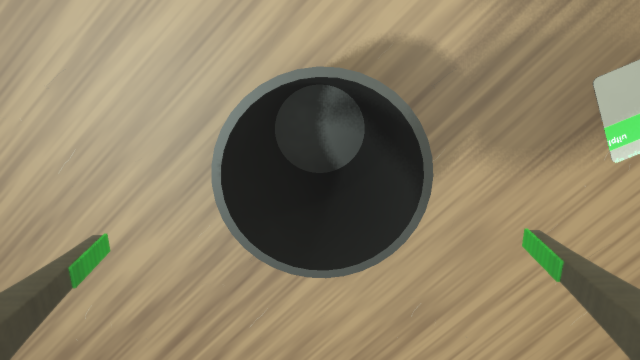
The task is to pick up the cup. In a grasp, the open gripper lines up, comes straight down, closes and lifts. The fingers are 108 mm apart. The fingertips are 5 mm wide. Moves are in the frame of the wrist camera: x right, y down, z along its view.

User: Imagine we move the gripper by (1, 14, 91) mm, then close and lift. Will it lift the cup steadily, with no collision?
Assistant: No.

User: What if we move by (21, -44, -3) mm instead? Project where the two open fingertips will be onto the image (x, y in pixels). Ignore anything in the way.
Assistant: (185, 69) and (609, 65)

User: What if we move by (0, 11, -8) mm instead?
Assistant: (94, 292) and (536, 287)

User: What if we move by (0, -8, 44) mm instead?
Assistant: (166, 202) and (467, 198)

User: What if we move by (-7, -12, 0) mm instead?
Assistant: (82, 195) and (496, 191)

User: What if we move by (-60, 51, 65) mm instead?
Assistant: (36, 345) and (302, 341)
